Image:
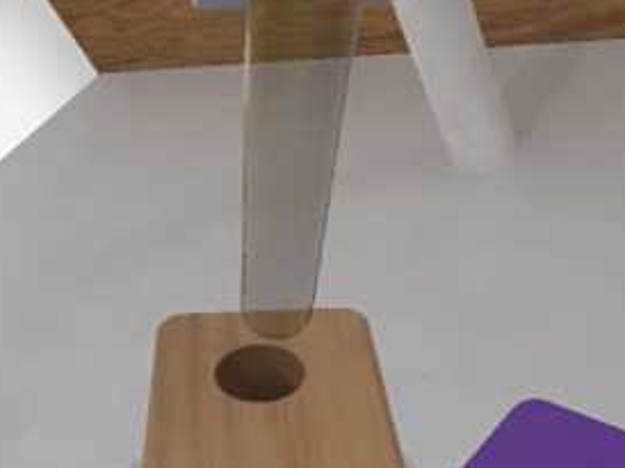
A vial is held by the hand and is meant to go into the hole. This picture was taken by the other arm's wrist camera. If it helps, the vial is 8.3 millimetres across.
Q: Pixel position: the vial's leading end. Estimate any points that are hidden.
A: (276, 312)

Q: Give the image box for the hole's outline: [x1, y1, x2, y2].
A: [214, 344, 305, 402]

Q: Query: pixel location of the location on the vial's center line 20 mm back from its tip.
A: (287, 181)

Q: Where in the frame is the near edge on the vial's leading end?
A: (276, 339)

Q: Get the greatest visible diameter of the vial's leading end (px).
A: 65

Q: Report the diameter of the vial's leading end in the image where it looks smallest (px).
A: 52

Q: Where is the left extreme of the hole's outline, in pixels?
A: (214, 373)

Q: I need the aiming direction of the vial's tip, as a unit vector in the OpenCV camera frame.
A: [-0.05, 0.52, 0.85]

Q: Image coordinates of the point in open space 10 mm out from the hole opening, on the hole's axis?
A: (257, 301)

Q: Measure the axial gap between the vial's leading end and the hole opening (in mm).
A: 6

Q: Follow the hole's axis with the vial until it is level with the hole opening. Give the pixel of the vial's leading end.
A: (276, 356)

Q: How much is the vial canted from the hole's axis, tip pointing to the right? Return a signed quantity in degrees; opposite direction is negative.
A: -3.1

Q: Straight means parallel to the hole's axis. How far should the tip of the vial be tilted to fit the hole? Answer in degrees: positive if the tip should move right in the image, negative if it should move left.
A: +3.1°

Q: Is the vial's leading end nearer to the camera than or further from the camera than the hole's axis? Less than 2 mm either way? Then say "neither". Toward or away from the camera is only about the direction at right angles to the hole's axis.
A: Further

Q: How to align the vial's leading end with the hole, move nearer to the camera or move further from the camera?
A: Nearer

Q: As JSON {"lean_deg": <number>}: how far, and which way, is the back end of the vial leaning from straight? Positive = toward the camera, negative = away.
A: {"lean_deg": 18.2}

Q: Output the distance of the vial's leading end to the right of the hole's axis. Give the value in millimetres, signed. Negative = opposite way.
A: 2

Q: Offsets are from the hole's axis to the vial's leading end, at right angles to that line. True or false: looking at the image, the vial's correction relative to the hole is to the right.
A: False
